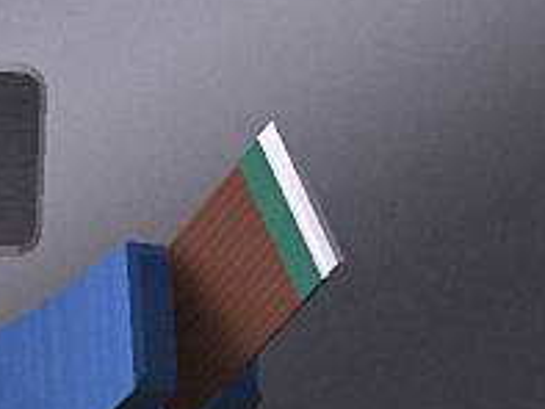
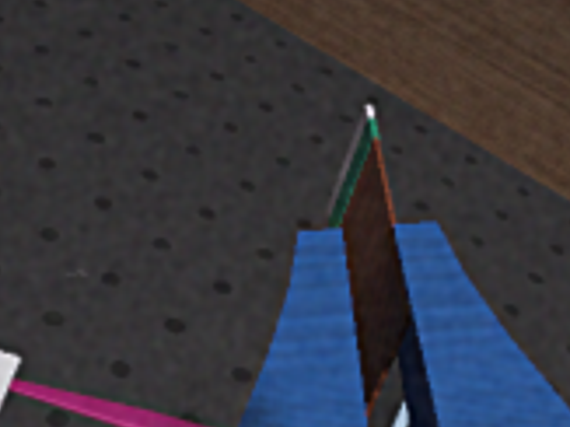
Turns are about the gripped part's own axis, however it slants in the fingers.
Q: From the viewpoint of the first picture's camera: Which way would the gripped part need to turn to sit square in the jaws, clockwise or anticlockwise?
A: clockwise
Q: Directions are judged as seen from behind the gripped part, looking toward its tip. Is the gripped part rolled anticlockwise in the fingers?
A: no
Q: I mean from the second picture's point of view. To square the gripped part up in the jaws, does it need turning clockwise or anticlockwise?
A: anticlockwise
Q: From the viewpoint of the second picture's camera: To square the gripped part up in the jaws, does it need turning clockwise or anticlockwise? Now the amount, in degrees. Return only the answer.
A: anticlockwise, 21.6°
